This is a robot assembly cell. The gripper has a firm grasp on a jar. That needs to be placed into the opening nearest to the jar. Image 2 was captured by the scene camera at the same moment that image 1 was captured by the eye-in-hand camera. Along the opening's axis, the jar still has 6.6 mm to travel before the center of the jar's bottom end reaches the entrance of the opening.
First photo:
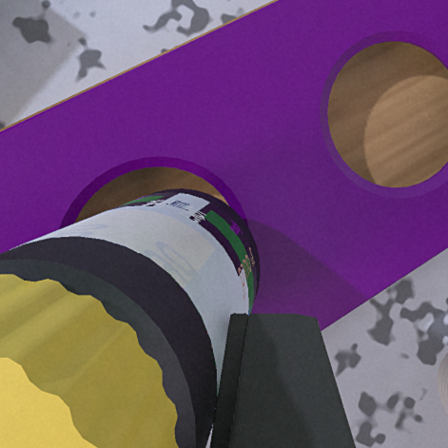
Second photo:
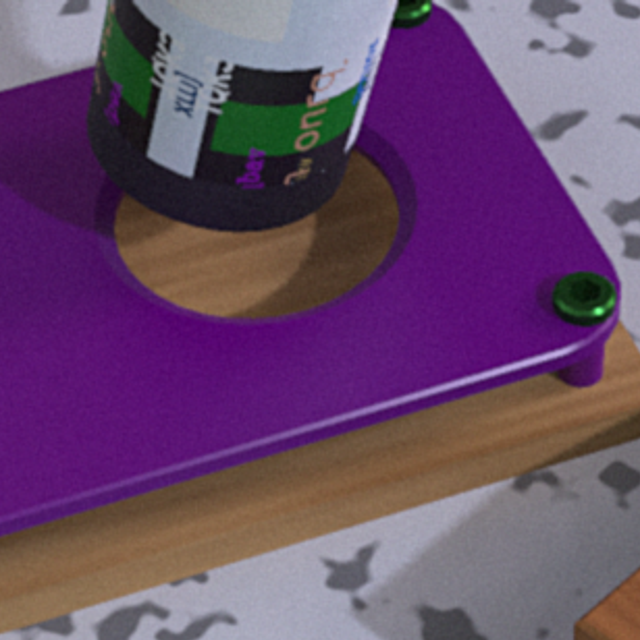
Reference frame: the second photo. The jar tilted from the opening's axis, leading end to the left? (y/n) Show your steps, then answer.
Leading end at (214, 148)
20 mm back along its center line: (248, 10)
If it were straight, that would be at (202, 4)
The difference has a component of 45.2 px to the right
At about 9.75 px/mm, that's 45.2 / 9.75 = 4.6 mm
Its tail end leans asin(4.6 / 20) = 13° that way, so its leading end points to the left
Final answer: Yes
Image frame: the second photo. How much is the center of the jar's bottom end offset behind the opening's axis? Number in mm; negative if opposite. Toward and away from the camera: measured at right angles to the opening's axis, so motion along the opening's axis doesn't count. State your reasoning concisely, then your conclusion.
Leading end at (214, 148), opening at (255, 207)
Gap along the axis ≈ 6.6 mm
Pushed straight in, it lands at (218, 193)
Its miss has a component of 16.9 px away from the viewer
Scale that way ≈ 6.28 px/mm
Offset = 16.9 / 6.28 = 2.7 mm
Final answer: 2.7
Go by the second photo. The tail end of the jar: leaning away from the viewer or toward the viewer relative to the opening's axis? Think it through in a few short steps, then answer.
If it were straight, the jar would be seen about 48° from end-on
It's seen about 46° from end-on
Its tail end leans 48 - 46 = 2° toward the viewer, so its leading end points away from the viewer
Final answer: Toward
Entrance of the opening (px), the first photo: (156, 252)
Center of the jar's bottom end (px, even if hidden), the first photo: (180, 268)
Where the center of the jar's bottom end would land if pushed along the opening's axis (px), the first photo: (180, 260)
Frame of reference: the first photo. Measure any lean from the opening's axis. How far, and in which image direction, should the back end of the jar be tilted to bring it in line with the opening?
14° to the right
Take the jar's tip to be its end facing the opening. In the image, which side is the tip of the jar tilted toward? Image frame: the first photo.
Right
